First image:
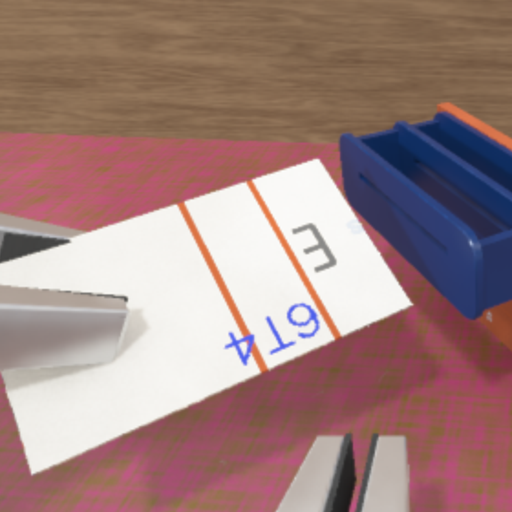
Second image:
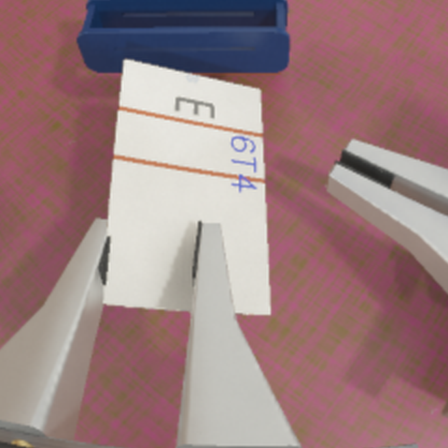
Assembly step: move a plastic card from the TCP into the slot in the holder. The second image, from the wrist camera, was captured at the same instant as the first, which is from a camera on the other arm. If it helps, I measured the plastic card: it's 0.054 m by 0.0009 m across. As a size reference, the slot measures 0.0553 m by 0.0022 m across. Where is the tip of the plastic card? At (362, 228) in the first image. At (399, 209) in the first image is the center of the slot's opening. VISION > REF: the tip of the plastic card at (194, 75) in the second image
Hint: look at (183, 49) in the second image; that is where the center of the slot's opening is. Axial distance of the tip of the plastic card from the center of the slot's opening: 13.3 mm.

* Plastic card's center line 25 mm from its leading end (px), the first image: (272, 262)
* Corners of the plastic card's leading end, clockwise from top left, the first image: (320, 161), (409, 300), (409, 301), (320, 164)
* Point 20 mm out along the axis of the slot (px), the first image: (331, 228)
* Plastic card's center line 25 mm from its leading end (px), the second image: (192, 135)
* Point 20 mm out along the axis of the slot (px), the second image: (179, 90)
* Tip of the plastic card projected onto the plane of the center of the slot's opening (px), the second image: (196, 48)
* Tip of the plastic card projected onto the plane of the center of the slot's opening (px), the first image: (407, 215)
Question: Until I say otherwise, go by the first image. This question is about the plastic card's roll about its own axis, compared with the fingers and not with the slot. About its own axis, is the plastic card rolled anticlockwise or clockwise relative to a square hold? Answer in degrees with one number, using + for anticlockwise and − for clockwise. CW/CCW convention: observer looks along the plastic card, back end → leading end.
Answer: -25
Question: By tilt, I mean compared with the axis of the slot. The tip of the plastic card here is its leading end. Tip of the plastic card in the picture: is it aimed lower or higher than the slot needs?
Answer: higher
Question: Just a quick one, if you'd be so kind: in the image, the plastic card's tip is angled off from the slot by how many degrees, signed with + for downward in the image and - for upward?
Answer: -4°
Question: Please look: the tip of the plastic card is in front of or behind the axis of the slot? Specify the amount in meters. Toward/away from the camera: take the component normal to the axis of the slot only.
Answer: 0.0048 m in front
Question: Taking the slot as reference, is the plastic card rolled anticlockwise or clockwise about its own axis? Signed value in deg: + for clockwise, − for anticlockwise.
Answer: 25
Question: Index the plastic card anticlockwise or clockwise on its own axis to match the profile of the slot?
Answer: Anticlockwise
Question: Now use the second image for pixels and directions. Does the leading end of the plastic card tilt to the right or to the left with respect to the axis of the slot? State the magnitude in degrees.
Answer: 2 degrees left
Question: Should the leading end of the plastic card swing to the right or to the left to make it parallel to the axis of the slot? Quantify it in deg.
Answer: 2 degrees right
